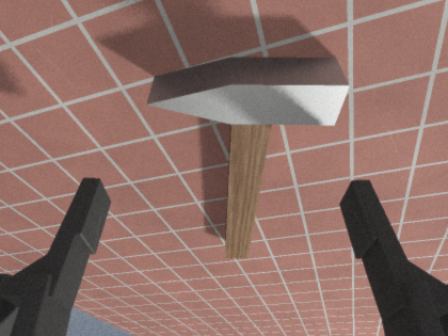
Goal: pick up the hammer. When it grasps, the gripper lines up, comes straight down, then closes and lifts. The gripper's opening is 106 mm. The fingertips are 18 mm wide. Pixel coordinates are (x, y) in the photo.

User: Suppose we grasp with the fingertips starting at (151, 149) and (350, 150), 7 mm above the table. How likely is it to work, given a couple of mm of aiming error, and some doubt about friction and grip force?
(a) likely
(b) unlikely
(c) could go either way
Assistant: a
